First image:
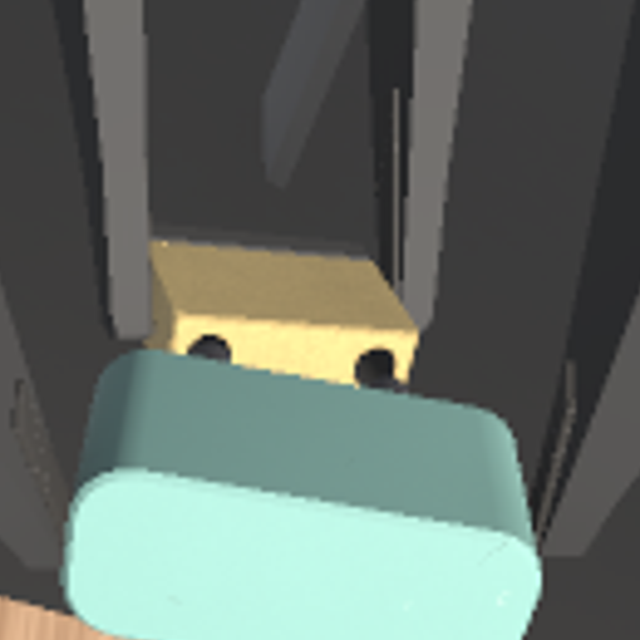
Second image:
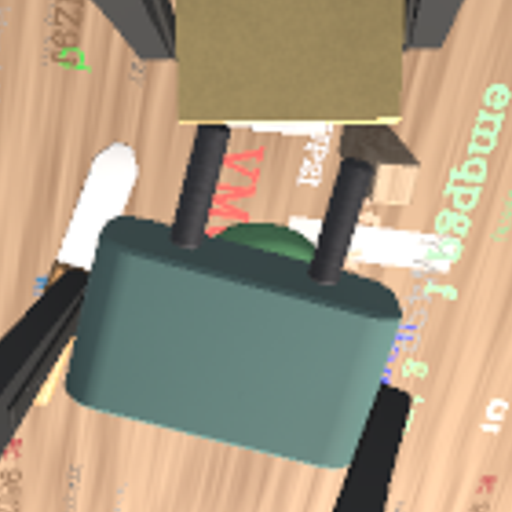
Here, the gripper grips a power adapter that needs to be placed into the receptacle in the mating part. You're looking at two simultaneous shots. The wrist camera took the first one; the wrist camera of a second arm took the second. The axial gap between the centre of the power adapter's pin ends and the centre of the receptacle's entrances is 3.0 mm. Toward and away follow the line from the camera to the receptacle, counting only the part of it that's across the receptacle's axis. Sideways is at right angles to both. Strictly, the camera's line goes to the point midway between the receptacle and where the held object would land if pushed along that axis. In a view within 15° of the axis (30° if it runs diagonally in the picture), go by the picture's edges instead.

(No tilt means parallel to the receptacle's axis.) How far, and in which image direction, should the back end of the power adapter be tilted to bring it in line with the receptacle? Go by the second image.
15° to the right
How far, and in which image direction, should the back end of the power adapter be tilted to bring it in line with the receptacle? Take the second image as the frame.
15° to the right
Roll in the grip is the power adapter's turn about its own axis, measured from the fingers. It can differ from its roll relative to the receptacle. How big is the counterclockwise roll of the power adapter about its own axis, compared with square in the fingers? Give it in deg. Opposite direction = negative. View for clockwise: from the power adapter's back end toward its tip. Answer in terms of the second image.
-13
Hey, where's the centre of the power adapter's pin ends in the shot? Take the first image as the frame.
(300, 376)
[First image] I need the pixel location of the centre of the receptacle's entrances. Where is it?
(293, 362)
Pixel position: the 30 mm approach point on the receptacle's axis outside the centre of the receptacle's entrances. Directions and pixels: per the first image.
(374, 517)
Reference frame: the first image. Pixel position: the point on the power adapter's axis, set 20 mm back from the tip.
(300, 473)
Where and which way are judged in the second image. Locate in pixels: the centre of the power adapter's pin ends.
(287, 142)
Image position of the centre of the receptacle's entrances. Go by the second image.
(287, 118)
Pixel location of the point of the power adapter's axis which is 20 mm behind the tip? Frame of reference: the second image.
(247, 285)
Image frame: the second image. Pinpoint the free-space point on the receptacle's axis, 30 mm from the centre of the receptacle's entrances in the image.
(286, 339)
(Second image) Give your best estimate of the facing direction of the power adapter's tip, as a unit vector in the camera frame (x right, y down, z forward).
[0.26, -0.92, -0.31]
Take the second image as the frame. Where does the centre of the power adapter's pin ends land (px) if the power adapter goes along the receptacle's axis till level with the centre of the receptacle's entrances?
(287, 118)
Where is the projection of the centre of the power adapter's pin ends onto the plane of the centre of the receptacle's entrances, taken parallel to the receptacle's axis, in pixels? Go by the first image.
(292, 362)
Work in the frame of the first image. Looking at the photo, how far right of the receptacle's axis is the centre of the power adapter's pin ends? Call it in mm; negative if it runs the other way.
0.0
